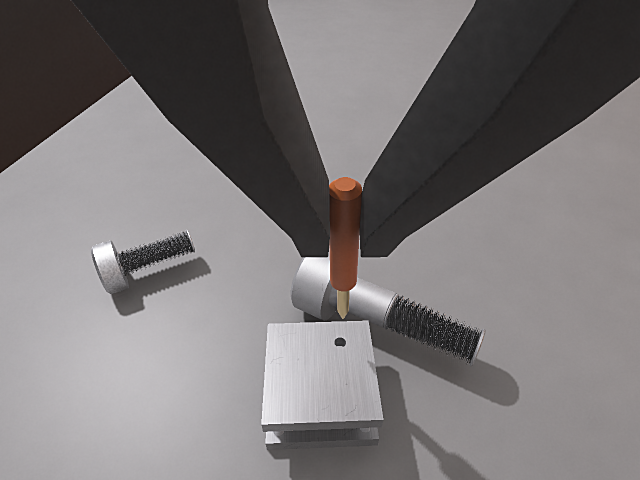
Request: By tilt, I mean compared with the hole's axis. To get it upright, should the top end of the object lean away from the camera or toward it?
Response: away
